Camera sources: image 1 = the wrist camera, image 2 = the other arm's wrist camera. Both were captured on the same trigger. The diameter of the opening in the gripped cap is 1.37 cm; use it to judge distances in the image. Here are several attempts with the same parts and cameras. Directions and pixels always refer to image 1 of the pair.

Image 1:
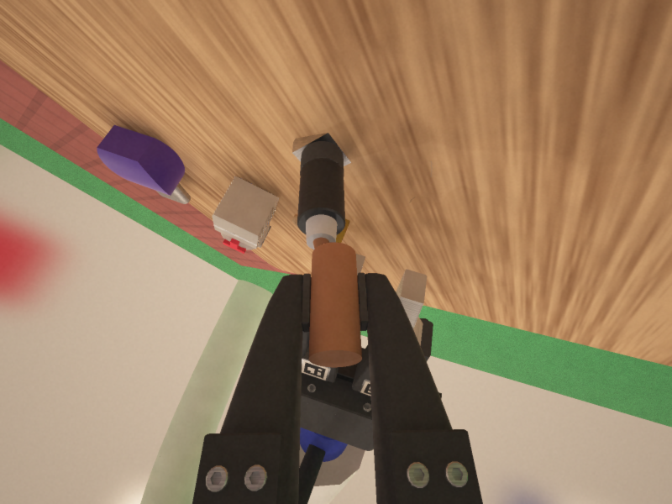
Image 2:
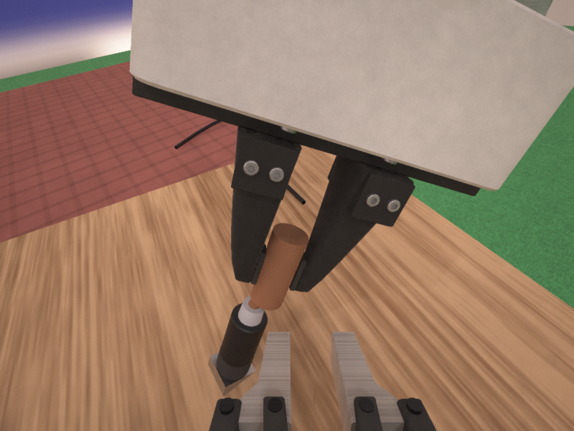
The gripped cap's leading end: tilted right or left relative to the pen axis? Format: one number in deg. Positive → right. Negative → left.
0
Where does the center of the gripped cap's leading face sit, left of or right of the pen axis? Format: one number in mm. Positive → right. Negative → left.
5
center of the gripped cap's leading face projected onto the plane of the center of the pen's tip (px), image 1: (333, 254)

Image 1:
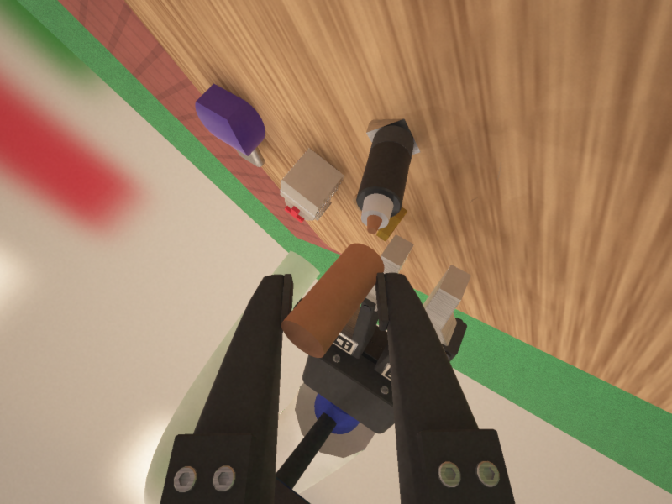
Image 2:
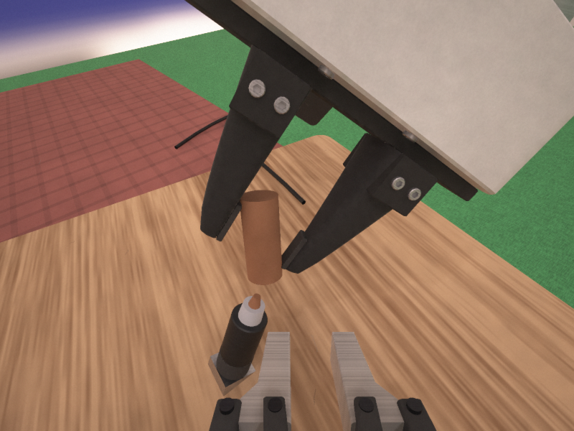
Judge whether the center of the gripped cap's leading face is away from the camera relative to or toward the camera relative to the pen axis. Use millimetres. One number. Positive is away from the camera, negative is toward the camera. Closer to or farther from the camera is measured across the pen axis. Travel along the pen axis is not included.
0
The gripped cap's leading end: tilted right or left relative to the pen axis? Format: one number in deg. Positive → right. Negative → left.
20
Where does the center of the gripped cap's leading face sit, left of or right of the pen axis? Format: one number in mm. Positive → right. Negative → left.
0
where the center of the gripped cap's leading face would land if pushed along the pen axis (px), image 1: (372, 230)
